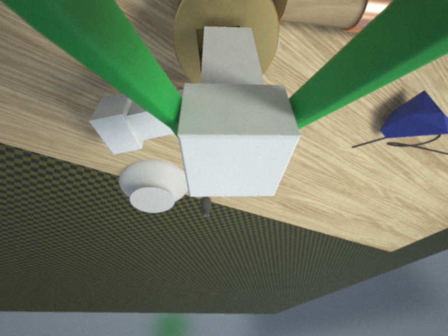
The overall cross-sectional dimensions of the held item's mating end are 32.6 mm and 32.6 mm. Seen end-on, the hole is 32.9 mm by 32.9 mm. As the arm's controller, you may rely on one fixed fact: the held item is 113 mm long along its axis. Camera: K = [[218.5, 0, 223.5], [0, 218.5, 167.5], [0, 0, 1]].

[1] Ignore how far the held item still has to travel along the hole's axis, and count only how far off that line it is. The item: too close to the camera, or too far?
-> Too close
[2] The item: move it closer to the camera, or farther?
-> Farther
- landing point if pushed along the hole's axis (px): (225,46)
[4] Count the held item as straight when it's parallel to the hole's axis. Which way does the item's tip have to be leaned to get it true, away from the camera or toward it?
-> Away
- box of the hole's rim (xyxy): [195, 25, 239, 73]
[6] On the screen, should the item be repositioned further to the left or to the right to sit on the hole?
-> It should be repositioned further to the left.
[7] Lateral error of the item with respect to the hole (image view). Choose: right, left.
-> Right
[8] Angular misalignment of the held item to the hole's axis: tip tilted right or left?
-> right
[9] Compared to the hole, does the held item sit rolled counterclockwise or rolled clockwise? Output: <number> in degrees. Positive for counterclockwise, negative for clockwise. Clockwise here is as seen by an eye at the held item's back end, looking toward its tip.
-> -3.8
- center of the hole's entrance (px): (219,51)
